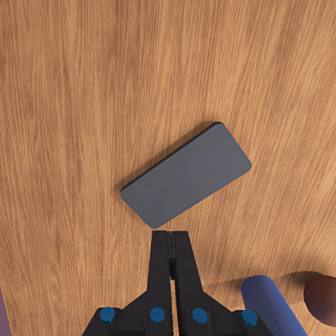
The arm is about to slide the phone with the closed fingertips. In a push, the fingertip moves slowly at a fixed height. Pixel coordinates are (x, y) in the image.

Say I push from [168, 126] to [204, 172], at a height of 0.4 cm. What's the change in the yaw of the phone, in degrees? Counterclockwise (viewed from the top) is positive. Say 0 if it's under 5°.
-31
